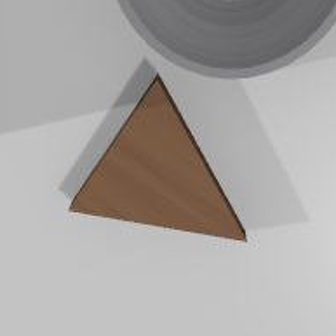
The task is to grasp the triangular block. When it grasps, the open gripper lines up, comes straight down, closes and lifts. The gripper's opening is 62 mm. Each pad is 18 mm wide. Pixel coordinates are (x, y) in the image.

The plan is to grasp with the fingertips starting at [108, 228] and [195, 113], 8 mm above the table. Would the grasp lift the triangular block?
Yes
